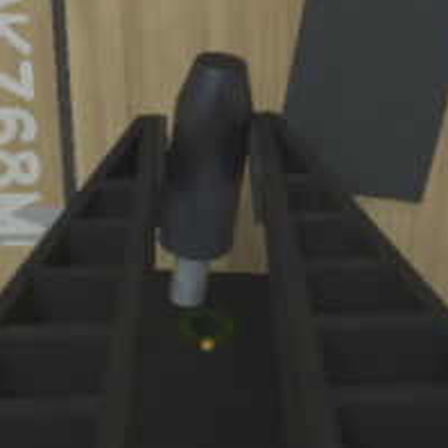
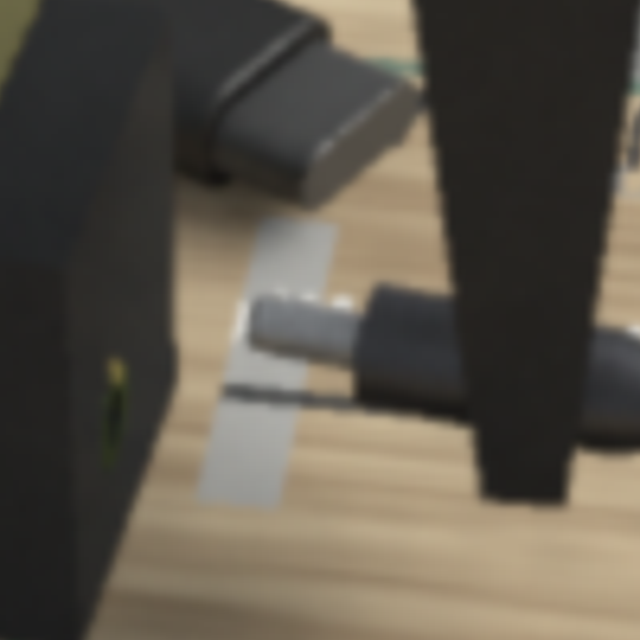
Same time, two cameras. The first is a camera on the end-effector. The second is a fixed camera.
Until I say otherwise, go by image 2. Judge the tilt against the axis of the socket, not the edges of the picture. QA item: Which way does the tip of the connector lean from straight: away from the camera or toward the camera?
The tip leans 2.8° away from the camera.
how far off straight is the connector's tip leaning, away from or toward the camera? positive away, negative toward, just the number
+2.8°
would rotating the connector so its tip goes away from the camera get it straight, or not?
no
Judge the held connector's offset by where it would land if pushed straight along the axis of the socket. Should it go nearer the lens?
No
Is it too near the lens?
Yes
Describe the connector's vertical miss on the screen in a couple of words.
Too far up
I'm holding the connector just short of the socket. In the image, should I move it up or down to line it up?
down
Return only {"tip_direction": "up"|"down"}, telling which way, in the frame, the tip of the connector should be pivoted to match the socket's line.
{"tip_direction": "down"}
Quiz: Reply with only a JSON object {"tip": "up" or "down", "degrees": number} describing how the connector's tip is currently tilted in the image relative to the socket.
{"tip": "up", "degrees": 2.6}
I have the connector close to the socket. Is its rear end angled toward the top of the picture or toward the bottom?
Bottom
